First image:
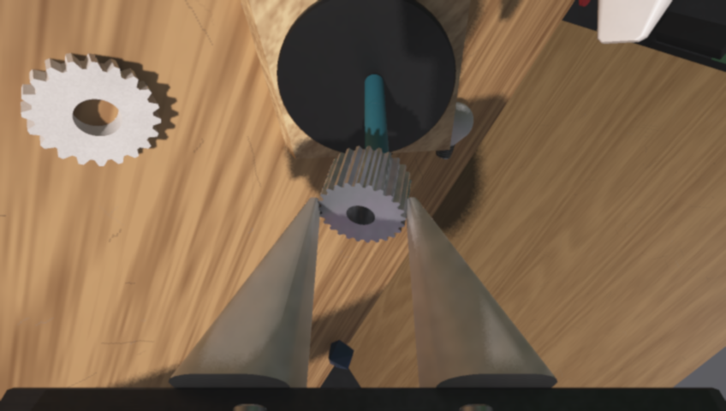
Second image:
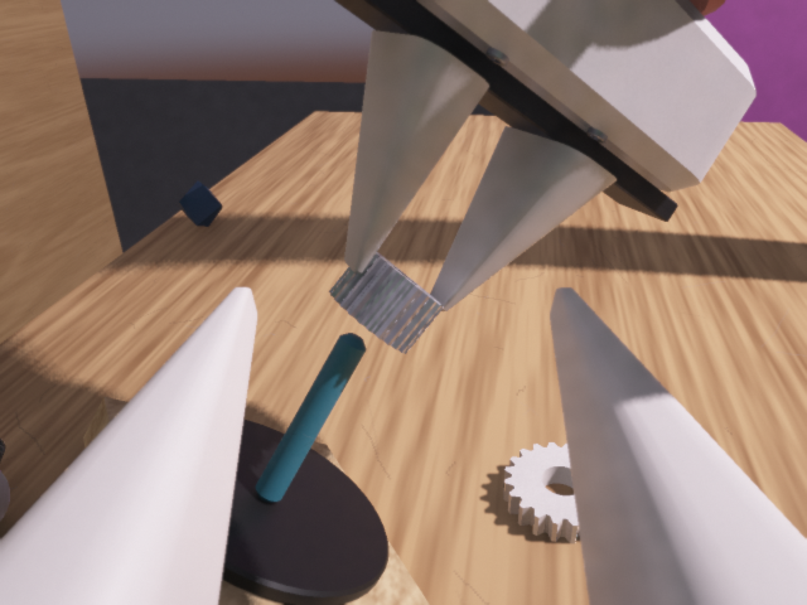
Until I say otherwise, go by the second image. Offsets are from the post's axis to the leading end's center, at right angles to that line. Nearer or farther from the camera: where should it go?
nearer
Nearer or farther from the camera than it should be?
farther
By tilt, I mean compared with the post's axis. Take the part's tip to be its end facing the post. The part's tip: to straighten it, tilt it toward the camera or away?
Away, by 5°.
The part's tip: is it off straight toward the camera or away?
Toward, by 5°.
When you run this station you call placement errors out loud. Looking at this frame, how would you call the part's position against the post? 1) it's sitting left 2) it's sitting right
2
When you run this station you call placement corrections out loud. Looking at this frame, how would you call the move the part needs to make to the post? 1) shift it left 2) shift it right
1
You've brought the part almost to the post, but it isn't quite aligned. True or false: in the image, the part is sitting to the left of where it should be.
False
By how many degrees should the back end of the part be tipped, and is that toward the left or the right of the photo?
10°, toward the left.
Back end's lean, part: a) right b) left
a
